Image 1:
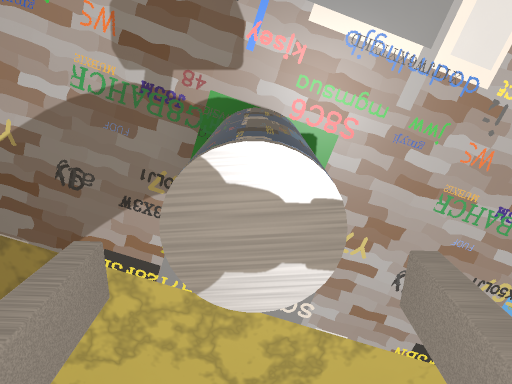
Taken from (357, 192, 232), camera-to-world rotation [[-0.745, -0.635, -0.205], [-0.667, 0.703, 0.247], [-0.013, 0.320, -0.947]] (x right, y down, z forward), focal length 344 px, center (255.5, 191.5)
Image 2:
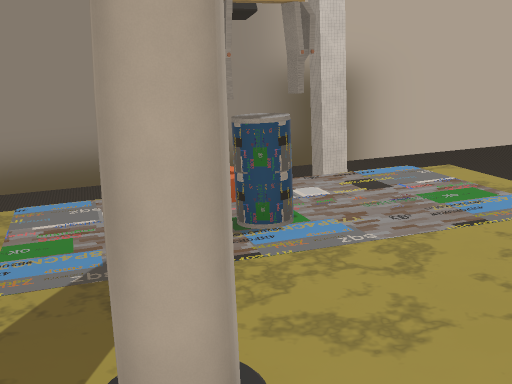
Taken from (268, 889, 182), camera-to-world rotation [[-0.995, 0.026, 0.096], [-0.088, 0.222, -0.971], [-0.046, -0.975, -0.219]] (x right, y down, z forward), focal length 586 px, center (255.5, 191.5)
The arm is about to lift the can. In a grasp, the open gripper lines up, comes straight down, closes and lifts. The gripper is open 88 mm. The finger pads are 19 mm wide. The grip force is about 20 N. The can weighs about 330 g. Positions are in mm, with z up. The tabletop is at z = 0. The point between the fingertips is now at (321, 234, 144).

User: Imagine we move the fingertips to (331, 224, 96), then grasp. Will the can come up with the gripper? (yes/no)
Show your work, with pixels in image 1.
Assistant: Open fingertips: (148, 179) and (361, 185)
Their height above the table: 96 mm
Way in: clear.
The fingers overlap it by 26 mm from their tips.
Width at the pads: 65 mm
Once gripped, the pads press on it head-on.
Weight: about 330 g
Center of mass: (255, 183), 11 mm horizontally from the middle of where it's gripped
The pads can hold that.
Answer: yes

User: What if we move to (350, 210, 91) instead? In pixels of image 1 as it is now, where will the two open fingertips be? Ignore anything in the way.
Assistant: (134, 121) and (352, 127)

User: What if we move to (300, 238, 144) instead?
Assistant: (155, 319) and (438, 327)

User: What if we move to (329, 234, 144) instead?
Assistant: (84, 255) and (386, 263)

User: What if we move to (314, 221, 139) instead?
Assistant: (156, 248) and (448, 256)

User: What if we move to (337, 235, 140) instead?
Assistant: (64, 235) and (361, 243)

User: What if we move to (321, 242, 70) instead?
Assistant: (159, 202) and (334, 207)

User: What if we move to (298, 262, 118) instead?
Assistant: (143, 315) and (364, 322)
